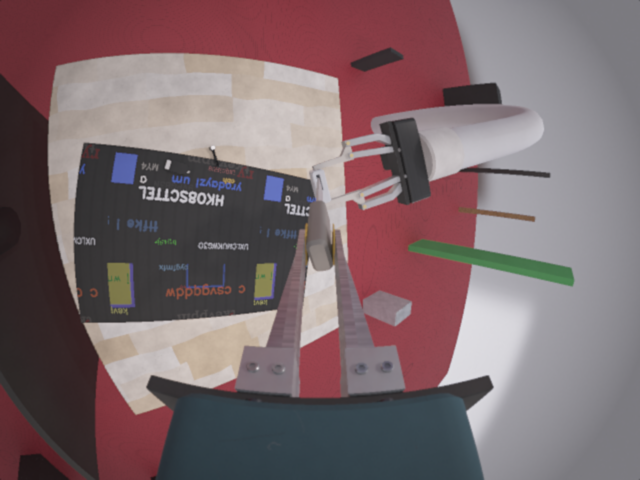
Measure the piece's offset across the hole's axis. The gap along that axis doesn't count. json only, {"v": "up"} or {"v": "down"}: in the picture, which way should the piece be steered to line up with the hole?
{"v": "down"}
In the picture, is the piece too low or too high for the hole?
It's too high in the picture.
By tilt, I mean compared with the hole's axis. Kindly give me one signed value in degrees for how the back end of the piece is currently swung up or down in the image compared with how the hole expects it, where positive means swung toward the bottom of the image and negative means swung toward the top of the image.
+15°
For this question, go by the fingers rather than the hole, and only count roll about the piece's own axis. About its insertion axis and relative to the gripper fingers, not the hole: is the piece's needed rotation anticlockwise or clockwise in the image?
clockwise
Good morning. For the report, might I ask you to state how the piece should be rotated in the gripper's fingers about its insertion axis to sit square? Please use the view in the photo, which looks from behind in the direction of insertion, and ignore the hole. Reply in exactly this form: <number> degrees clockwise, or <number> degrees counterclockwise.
14 degrees clockwise
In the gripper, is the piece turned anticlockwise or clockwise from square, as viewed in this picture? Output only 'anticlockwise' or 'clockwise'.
anticlockwise
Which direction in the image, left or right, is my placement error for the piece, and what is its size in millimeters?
Left, 3 mm
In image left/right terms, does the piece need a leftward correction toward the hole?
No
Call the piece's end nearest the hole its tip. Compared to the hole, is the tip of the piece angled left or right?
Right.
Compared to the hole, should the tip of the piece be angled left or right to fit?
Left.
